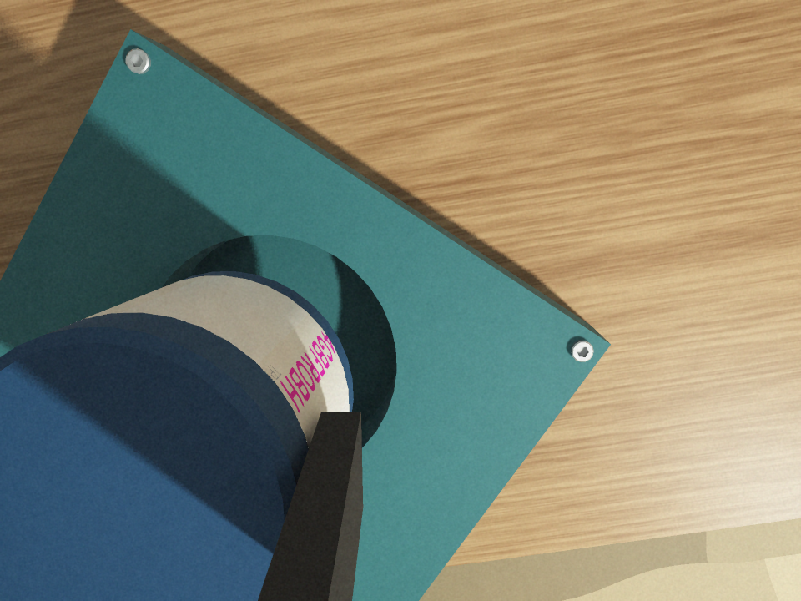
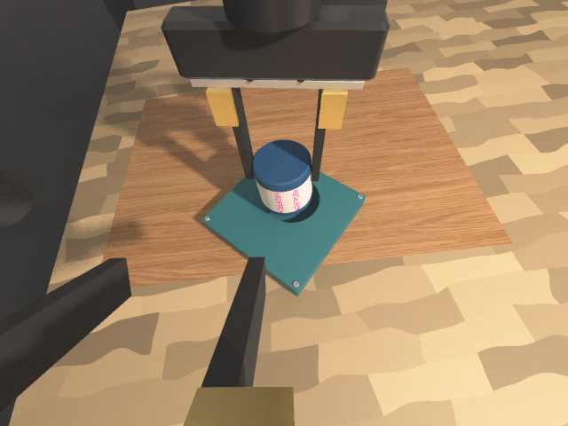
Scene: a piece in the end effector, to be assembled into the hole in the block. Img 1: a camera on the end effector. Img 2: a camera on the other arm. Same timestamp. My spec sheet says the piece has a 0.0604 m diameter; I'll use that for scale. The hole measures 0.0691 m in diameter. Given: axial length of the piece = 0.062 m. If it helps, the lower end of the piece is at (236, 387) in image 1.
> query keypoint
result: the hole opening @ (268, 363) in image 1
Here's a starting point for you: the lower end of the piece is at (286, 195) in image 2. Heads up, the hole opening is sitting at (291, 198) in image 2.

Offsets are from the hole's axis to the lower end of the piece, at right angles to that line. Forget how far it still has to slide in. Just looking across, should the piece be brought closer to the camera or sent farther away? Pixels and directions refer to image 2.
farther away
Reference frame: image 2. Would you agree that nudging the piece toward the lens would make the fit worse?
Yes
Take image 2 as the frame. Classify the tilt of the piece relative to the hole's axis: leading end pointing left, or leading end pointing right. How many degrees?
Right, 2°
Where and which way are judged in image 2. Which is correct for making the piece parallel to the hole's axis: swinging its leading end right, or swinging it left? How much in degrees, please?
Left, 2°
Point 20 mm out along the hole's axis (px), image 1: (248, 387)
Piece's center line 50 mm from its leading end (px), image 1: (145, 479)
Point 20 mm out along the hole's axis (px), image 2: (291, 188)
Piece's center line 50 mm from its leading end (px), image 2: (282, 167)
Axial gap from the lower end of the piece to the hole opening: 11.2 mm
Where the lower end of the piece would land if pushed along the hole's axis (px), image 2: (287, 200)
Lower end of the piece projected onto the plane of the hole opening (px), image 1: (248, 374)
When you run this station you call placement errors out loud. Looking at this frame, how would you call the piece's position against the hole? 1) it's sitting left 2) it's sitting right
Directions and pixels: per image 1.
1
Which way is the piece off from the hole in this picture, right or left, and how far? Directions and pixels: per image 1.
Left, 5.6 mm
